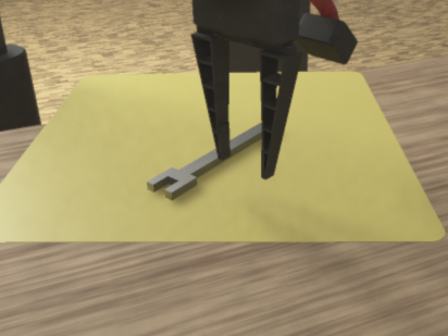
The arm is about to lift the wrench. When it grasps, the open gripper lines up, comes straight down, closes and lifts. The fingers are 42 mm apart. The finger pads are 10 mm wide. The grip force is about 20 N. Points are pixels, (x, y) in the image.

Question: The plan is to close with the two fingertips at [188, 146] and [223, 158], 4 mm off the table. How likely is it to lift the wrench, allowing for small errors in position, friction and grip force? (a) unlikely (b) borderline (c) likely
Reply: b
